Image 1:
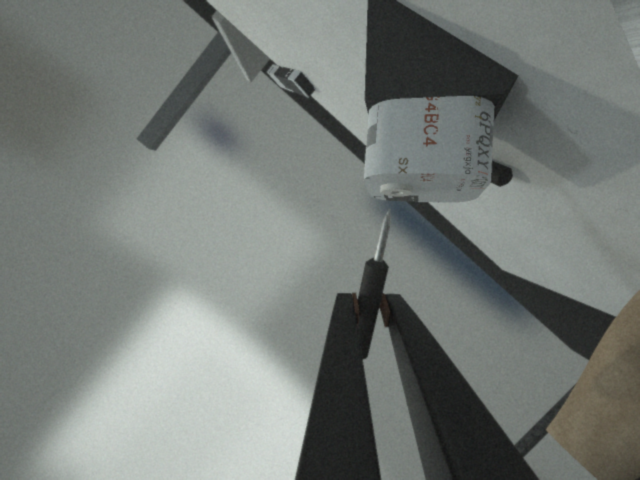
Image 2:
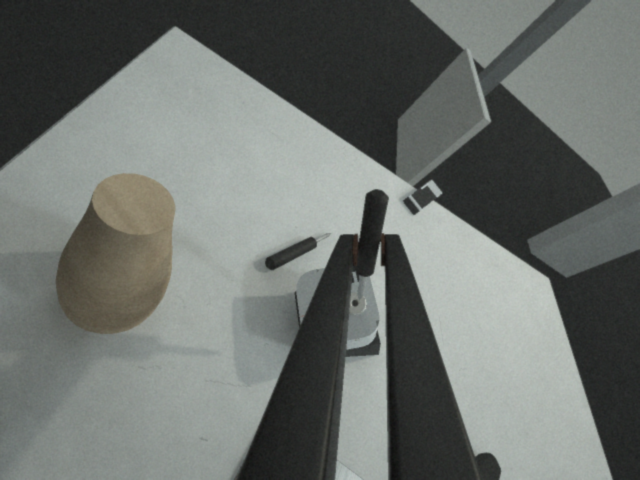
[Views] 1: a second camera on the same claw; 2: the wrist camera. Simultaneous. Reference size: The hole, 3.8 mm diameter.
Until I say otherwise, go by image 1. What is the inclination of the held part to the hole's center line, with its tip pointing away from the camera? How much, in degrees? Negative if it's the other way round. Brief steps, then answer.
If it were straight, the held part would be seen about 79° from end-on
It's seen about 100° from end-on
Its tail end leans 100 - 79 = 21° away from the camera, so its tip points towards the camera
=> -21
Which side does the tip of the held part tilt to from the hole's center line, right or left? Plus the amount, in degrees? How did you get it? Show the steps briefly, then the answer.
Tip at (389, 208)
50 mm back along its center line: (364, 322)
If it were straight, that would be at (380, 342)
The difference has a component of 19.1 px left
At about 2.54 px/mm, that's 19.1 / 2.54 = 7.5 mm
Its tail end leans asin(7.5 / 50) = 9° that way, so its tip points right
=> 9° right
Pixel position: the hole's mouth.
(396, 192)
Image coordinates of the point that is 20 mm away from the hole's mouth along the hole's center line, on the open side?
(393, 244)
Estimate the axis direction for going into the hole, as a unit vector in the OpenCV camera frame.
[0.08, -0.99, 0.07]
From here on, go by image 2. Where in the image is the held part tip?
(359, 300)
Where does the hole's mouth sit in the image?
(354, 302)
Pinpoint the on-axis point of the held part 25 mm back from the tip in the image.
(365, 267)
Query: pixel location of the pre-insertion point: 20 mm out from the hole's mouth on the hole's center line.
(355, 290)
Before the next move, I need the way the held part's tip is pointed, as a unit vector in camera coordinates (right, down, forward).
[-0.04, 0.75, 0.66]
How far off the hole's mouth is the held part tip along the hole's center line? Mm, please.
6.5 mm
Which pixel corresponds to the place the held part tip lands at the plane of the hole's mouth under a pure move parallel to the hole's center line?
(359, 303)
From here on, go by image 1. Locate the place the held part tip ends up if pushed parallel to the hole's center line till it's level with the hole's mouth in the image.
(390, 192)
